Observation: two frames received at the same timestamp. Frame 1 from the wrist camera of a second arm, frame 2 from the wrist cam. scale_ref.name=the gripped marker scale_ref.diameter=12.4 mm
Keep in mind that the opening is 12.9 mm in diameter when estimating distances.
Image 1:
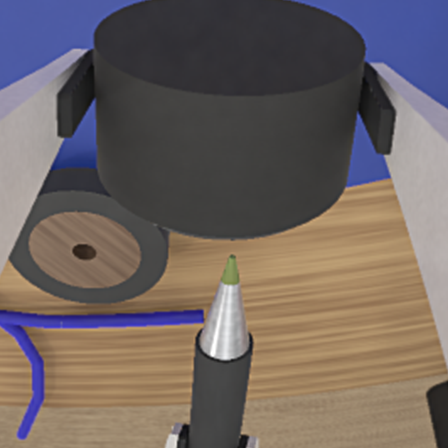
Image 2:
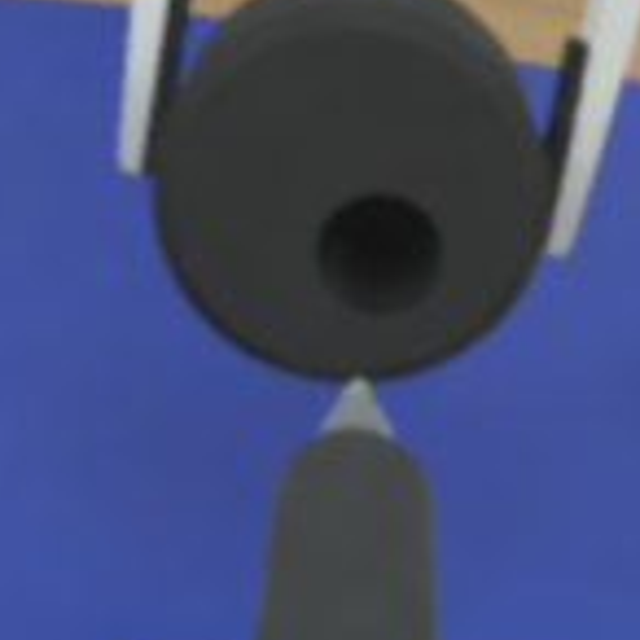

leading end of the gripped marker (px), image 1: (232, 256)
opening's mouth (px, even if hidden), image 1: (246, 159)
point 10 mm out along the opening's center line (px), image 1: (242, 207)
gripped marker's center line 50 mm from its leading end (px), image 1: (216, 415)
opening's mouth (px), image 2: (379, 254)
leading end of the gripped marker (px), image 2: (358, 385)
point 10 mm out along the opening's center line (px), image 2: (379, 286)
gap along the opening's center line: 25.0 mm
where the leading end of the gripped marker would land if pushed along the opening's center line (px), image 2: (361, 294)
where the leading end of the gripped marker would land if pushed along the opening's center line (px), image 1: (241, 146)
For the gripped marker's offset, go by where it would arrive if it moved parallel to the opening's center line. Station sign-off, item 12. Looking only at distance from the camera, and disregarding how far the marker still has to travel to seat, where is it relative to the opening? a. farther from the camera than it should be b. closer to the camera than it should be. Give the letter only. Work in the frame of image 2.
a
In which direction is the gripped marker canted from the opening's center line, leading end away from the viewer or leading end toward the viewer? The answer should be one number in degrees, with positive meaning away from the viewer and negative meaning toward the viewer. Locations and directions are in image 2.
0
